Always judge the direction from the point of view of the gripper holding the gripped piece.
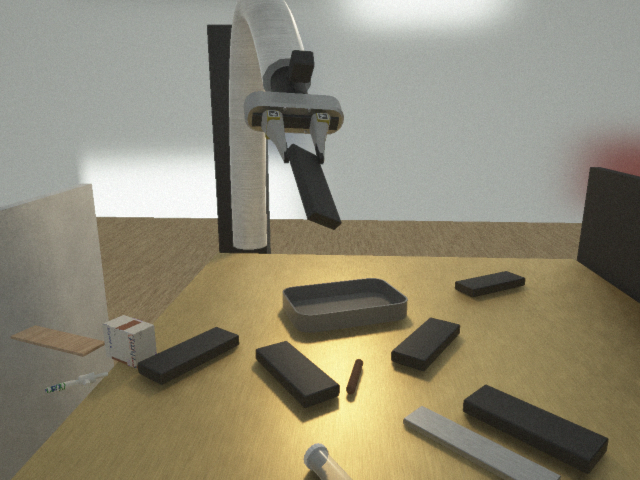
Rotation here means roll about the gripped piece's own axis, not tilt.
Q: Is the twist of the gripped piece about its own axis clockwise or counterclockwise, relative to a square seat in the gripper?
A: Counterclockwise

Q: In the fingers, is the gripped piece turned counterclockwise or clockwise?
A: Counterclockwise
